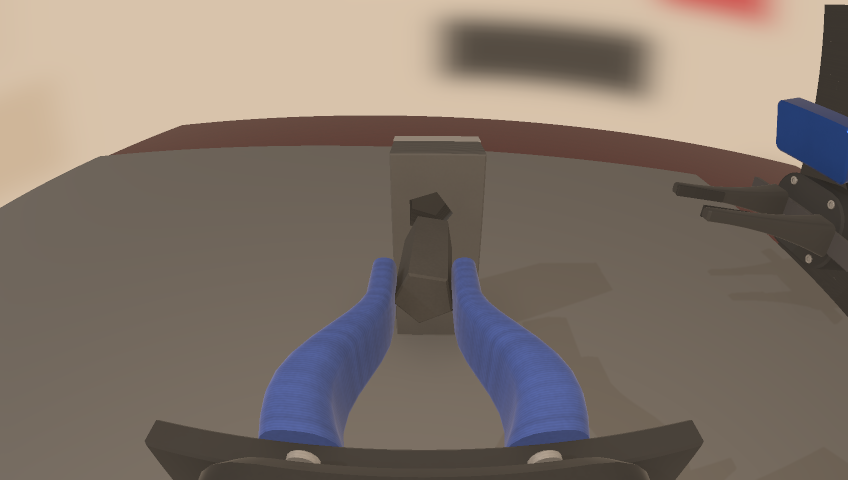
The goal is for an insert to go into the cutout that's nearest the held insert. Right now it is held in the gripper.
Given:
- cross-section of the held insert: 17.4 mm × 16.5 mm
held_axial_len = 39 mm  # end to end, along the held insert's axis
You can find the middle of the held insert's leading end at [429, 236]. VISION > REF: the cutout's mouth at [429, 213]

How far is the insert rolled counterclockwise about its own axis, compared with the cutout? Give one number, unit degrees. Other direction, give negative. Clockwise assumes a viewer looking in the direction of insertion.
-27

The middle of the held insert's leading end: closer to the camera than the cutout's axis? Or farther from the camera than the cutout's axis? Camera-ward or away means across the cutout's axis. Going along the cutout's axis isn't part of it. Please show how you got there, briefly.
Tip at [429, 236], cutout at [429, 213]
Gap along the axis ≈ 13.1 mm
Pushed straight in, it lands at [429, 220]
Its miss has a component of 7.8 px farther from the camera
Scale that way ≈ 2.33 px/mm
Offset = 7.8 / 2.33 = 3.3 mm
Final answer: farther

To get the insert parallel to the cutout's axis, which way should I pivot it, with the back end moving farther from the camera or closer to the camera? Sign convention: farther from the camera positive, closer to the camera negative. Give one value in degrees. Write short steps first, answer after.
If it were straight, the insert would be seen about 27° from end-on
It's seen about 26° from end-on
Its back end leans 27 - 26 = 1° closer to the camera, so its tip points farther from the camera
Final answer: 1
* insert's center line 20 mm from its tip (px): [427, 263]
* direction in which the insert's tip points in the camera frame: [0.05, -0.46, 0.89]
